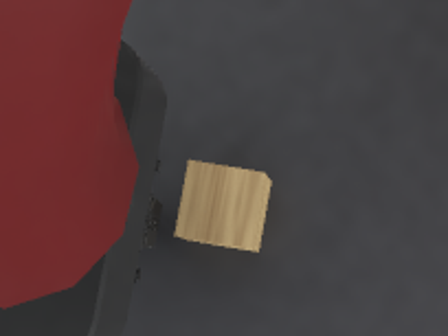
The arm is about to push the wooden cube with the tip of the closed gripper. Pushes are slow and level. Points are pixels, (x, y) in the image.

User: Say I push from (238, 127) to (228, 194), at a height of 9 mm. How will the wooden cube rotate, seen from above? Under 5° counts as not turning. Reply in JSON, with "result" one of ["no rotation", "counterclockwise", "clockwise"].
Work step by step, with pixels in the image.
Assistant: In the image, it goes mostly down.
The center of mass is at (224, 207).
The push's line passes through the center of mass.
Pushing down, through the center of mass, slides it with almost no turn.
Answer: {"result": "no rotation"}
